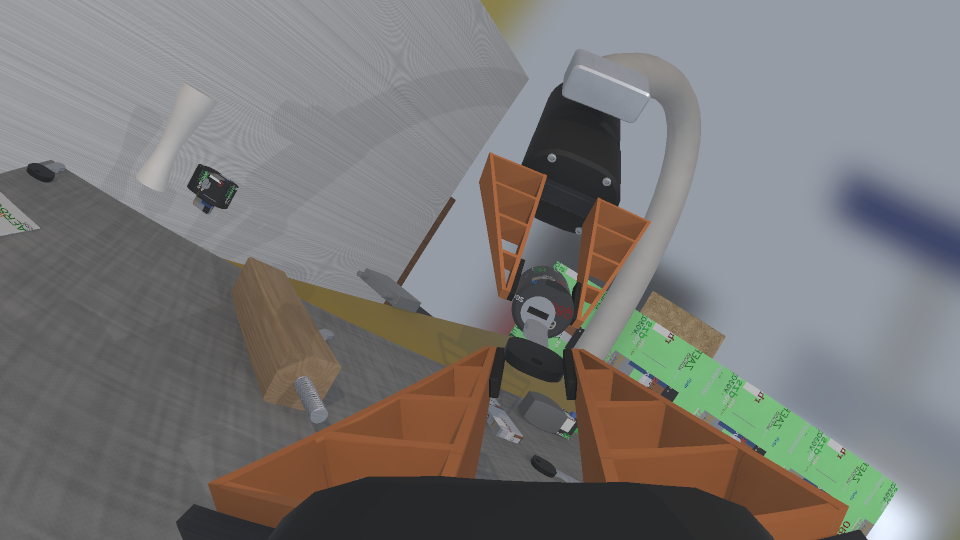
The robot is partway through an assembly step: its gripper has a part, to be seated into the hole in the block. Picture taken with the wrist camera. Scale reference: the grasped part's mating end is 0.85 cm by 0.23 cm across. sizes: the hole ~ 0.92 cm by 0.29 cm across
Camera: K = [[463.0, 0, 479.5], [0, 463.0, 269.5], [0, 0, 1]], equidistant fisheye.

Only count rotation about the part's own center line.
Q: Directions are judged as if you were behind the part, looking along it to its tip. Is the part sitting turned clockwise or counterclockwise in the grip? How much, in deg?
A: Clockwise, 22 degrees

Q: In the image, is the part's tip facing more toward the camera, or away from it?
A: Away
